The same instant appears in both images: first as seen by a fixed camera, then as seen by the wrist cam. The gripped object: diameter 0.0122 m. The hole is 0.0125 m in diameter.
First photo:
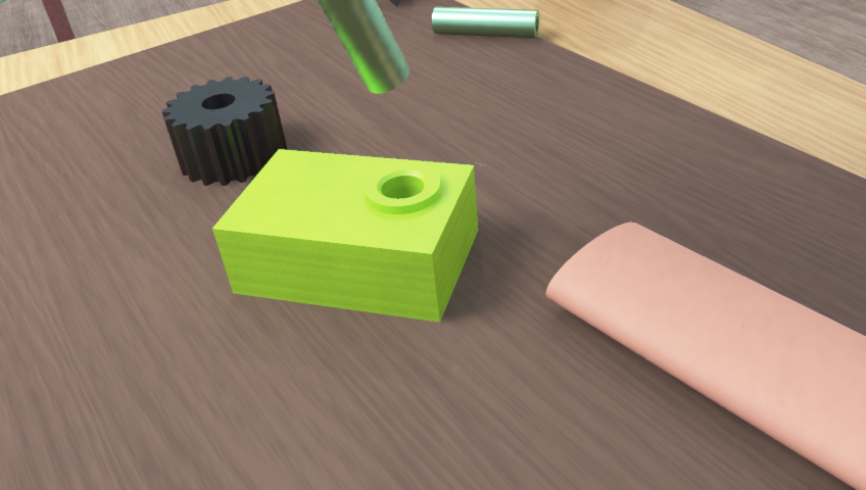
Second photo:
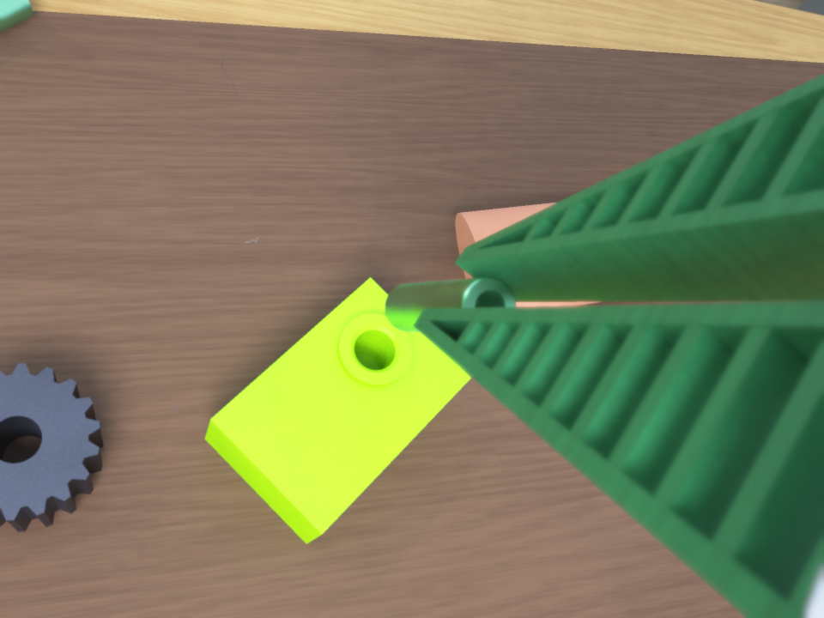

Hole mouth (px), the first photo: (402, 184)
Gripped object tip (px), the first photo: (387, 76)
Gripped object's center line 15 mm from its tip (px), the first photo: (363, 31)
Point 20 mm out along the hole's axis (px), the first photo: (393, 122)
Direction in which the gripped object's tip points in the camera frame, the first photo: [0.35, 0.58, 0.74]
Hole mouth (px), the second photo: (375, 348)
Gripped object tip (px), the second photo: (407, 307)
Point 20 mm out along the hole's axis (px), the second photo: (393, 325)
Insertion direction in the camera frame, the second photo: [-0.28, 0.35, 0.89]
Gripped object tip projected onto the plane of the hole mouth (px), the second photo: (375, 348)
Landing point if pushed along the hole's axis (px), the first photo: (402, 184)

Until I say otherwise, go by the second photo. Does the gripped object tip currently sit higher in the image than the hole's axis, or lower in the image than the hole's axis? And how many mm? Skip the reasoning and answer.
0 mm

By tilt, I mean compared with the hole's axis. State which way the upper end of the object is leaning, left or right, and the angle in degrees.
Right, 5.4 degrees

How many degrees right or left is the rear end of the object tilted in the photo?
5.4° right.

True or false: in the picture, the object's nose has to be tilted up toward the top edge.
False

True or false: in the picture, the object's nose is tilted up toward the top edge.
True

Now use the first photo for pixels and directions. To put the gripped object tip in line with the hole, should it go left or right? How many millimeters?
0 mm
